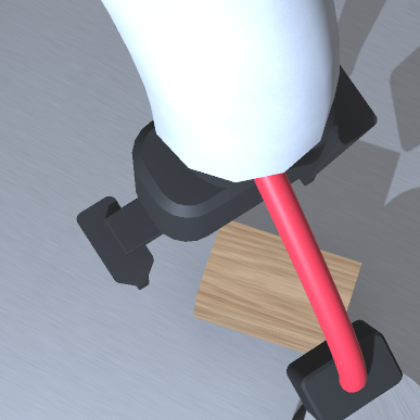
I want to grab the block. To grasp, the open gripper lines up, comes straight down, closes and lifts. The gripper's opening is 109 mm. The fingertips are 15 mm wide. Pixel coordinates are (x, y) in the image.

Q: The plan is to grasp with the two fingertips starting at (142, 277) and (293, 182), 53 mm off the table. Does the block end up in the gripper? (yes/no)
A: no
